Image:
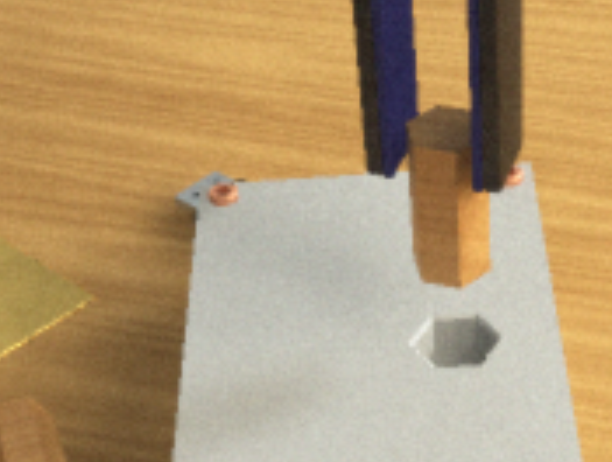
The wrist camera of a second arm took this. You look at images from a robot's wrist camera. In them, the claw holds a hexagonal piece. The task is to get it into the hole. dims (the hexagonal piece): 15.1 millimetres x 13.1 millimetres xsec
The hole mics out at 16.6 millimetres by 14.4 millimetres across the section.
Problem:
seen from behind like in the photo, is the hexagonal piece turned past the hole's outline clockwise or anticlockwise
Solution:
clockwise
